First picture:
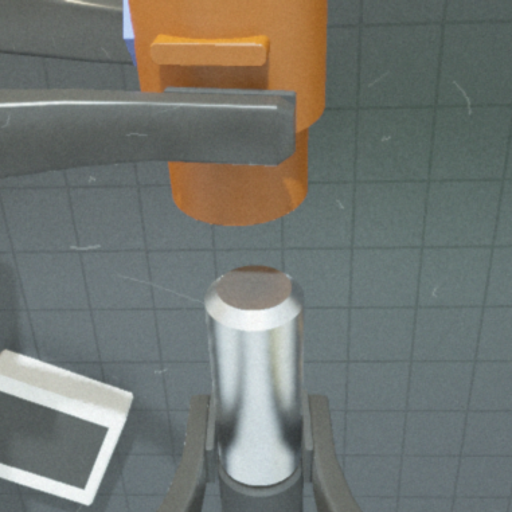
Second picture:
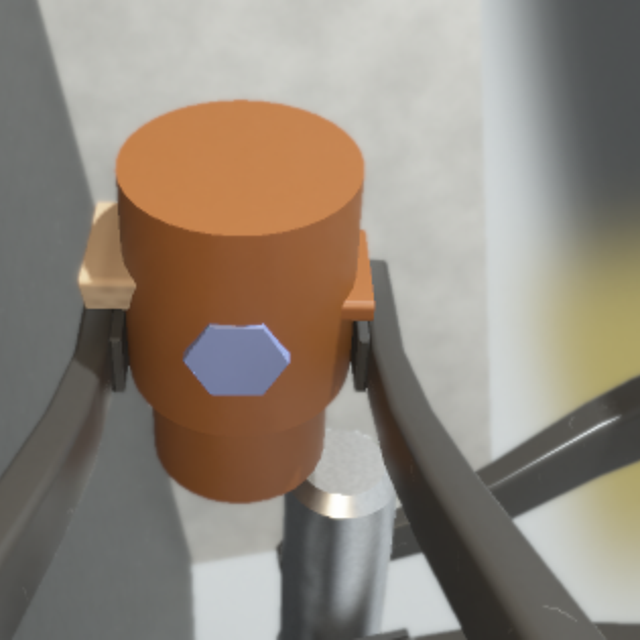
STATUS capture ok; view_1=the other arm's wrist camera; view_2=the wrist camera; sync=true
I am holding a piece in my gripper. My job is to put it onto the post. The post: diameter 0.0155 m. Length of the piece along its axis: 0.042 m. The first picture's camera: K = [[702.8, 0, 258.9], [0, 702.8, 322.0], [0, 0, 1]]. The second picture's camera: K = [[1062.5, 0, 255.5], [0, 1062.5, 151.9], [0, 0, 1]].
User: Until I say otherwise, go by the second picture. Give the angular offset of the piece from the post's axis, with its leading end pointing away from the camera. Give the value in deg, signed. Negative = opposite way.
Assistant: 1
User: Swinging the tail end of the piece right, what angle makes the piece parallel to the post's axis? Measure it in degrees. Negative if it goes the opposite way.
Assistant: 0
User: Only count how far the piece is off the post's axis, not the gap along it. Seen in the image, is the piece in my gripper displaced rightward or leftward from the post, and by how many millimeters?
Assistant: Leftward, 14 mm
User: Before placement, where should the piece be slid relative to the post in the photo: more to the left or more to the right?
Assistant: It should be slid more to the right.
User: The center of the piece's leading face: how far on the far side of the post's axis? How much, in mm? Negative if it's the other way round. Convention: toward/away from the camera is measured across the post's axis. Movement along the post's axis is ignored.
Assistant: -5
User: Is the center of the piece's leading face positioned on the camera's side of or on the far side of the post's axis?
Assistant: camera's side
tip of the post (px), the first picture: (254, 287)
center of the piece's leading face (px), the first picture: (240, 190)
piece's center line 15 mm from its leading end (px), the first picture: (234, 99)
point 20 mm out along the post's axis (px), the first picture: (249, 169)
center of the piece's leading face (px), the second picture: (239, 436)
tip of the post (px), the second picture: (342, 461)
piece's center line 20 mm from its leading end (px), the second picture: (239, 316)
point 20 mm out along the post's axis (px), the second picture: (350, 349)
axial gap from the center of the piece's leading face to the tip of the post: 9 mm
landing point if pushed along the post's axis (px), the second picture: (239, 483)
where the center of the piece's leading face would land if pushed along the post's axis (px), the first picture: (242, 235)
